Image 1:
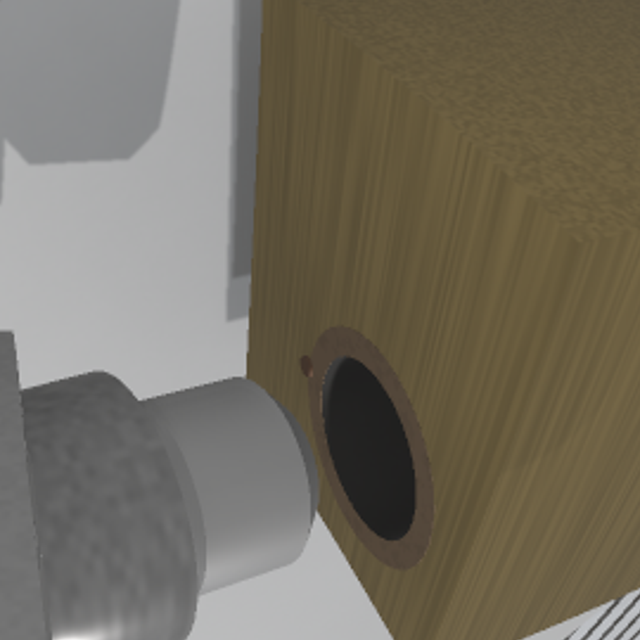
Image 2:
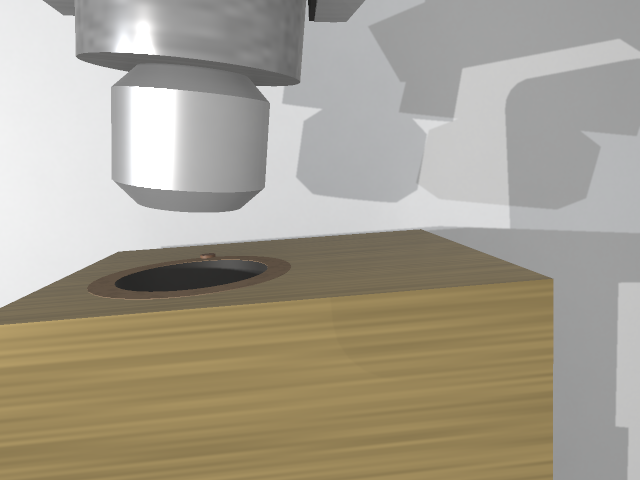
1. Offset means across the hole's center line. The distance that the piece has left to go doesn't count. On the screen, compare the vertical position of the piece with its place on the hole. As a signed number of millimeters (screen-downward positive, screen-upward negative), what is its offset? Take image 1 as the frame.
-1 mm

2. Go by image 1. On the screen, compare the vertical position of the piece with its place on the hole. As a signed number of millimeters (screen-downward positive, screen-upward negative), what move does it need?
+1 mm

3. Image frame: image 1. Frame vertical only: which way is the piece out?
Toward the top

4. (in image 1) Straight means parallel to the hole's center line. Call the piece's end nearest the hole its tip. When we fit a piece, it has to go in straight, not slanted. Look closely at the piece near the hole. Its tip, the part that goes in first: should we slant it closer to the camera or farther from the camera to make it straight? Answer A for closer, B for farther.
A

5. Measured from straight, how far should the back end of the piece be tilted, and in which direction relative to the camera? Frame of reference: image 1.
10°, away from the camera

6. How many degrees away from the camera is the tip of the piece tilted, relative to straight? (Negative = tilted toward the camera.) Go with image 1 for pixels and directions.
10°
